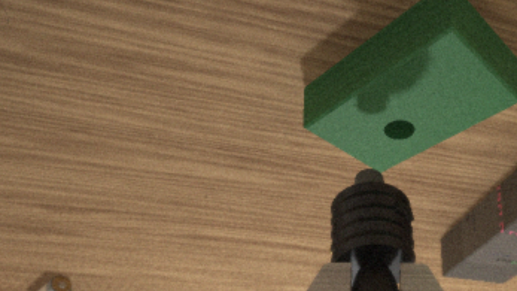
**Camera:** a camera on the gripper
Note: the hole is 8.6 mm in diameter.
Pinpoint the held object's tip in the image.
(369, 178)
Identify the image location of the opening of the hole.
(399, 130)
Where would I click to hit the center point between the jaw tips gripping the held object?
(375, 267)
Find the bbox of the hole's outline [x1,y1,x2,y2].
[383, 120, 414, 139]
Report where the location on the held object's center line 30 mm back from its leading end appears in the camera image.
(373, 270)
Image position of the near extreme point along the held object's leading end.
(368, 168)
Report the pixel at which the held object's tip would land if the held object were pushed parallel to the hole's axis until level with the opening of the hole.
(369, 134)
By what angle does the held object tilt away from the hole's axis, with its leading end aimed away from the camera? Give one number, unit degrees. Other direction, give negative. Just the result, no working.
13
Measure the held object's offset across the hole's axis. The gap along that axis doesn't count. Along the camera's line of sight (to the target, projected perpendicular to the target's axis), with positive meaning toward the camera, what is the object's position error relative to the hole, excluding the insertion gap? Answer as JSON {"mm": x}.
{"mm": -1.8}
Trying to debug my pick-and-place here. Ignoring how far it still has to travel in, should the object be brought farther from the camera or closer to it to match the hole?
Closer
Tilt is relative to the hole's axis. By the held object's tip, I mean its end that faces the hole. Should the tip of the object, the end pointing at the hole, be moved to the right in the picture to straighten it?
Yes
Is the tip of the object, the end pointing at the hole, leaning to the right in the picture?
No
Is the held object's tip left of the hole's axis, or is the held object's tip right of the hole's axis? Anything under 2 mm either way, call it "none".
Left
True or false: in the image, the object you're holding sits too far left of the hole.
True
